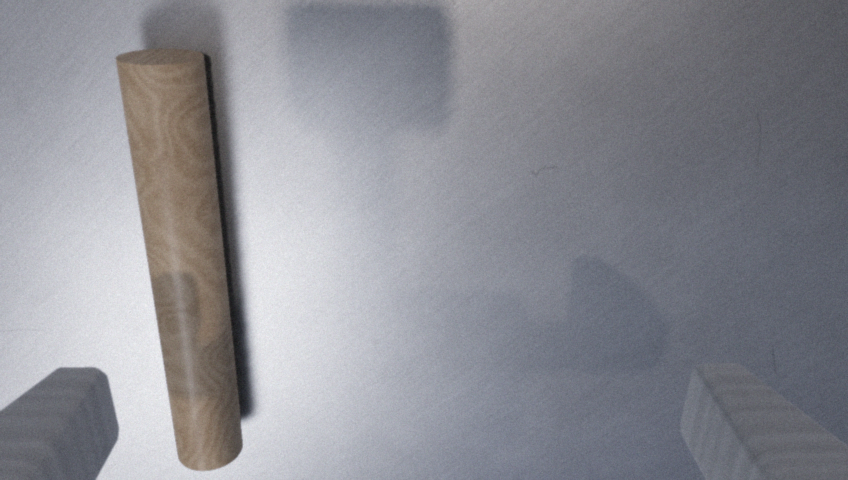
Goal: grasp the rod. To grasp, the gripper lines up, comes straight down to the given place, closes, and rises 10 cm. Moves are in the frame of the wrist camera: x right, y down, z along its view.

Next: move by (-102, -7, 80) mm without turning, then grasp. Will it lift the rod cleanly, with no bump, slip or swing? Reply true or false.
false

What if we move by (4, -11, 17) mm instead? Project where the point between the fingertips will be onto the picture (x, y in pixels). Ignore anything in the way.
(427, 318)

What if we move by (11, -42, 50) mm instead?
(458, 171)

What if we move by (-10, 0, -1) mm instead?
(337, 402)

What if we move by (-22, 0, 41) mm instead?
(307, 357)
